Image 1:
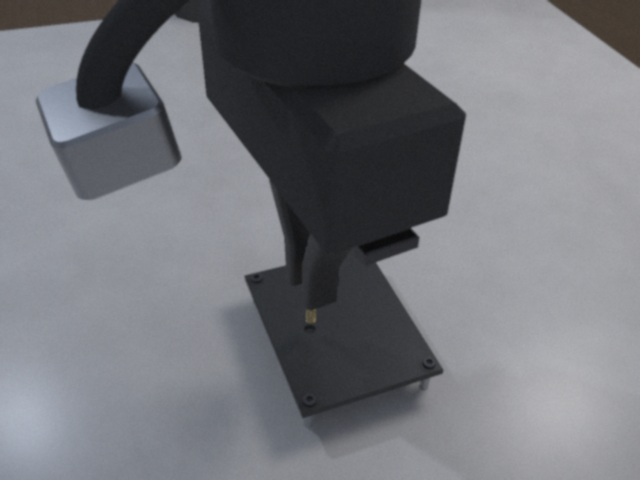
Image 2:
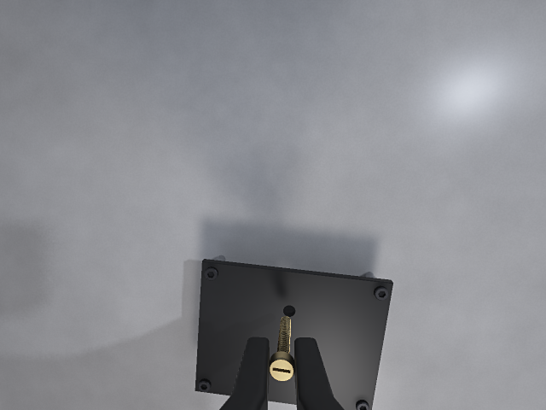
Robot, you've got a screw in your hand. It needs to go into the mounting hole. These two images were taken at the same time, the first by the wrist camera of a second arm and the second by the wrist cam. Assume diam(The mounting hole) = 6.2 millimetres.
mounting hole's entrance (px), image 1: [309, 329]
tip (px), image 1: [310, 320]
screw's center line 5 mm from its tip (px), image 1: [311, 313]
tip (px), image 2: [285, 320]
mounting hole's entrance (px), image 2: [289, 311]
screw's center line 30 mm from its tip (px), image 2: [281, 367]
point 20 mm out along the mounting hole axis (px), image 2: [289, 336]
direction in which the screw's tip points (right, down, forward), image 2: [0.10, -0.15, 0.98]
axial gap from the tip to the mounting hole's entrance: 9.2 mm
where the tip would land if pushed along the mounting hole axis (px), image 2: [286, 309]
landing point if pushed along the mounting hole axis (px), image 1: [310, 331]

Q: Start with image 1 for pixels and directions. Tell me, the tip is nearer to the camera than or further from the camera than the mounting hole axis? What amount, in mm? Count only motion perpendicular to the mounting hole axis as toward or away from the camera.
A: nearer, 1.7 mm

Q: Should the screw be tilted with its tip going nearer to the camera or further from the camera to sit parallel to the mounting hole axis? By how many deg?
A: nearer, 2 degrees
